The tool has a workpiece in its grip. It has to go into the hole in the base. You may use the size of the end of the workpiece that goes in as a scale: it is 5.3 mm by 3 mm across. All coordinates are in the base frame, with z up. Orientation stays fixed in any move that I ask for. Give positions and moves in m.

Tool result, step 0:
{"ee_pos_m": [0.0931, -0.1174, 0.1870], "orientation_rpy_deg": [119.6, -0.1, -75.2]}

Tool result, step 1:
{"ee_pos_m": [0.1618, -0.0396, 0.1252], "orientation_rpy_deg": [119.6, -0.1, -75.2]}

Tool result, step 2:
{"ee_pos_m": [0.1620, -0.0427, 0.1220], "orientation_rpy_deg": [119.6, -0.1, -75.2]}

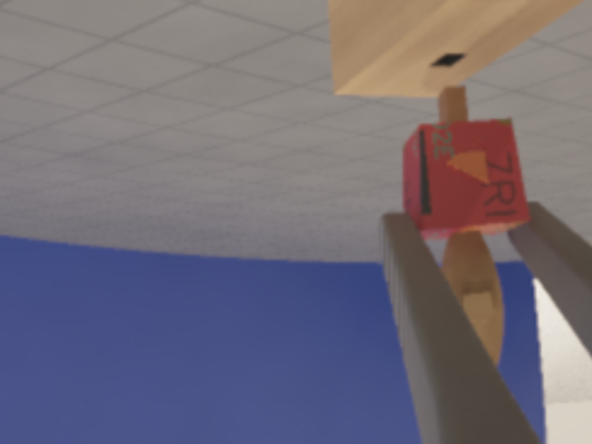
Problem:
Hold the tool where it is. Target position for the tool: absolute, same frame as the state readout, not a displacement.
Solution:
[0.1620, -0.0427, 0.1220]
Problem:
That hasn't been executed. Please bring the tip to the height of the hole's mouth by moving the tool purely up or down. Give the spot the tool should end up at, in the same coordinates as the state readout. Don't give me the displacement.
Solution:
[0.1620, -0.0427, 0.1164]
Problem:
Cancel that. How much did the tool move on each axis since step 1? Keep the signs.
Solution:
[0.0002, -0.0031, -0.0032]
